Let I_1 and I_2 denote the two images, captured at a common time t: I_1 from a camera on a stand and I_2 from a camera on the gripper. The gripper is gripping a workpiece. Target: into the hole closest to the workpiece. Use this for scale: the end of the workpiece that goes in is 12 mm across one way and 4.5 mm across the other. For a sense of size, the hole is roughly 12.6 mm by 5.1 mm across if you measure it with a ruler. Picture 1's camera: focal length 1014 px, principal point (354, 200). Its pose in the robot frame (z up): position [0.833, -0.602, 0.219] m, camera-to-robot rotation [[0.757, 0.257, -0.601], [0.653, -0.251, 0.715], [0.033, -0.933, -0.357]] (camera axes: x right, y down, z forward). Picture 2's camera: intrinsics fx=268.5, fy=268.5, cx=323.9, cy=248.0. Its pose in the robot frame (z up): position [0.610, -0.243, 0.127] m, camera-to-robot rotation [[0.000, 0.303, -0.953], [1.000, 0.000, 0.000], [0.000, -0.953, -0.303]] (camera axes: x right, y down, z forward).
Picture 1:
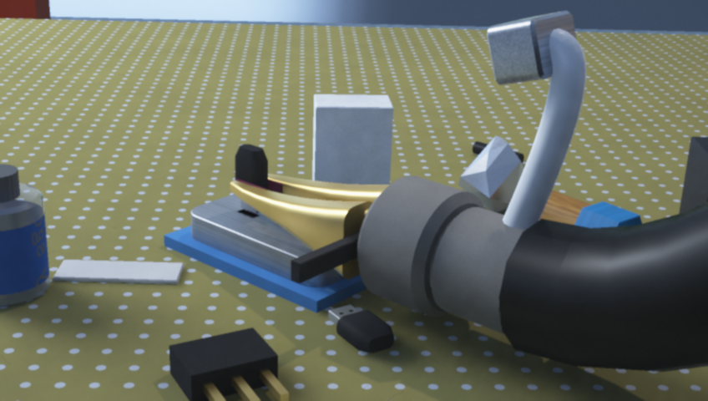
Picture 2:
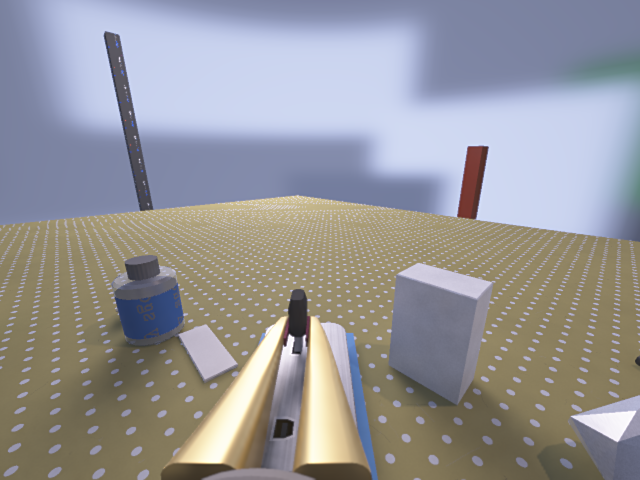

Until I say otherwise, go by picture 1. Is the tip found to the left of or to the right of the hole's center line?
Right
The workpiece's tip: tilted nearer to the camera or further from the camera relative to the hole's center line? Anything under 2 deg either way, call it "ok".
ok
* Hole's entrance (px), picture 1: (248, 213)
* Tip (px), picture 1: (251, 209)
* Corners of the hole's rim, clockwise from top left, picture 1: (236, 211), (243, 209), (260, 215), (253, 218)
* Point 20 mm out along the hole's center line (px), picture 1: (248, 177)
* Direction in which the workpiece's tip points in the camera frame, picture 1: [-0.03, 0.93, 0.36]
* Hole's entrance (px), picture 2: (296, 347)
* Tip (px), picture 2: (299, 345)
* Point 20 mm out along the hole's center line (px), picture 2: (295, 318)
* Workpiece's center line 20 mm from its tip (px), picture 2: (298, 316)
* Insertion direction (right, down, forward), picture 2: [0.00, 0.95, 0.30]
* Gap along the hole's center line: 1.9 mm
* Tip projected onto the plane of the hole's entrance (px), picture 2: (299, 347)
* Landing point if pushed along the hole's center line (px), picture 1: (251, 212)
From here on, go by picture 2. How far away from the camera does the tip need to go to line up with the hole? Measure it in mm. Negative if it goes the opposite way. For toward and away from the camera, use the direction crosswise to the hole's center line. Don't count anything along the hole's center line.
0.7
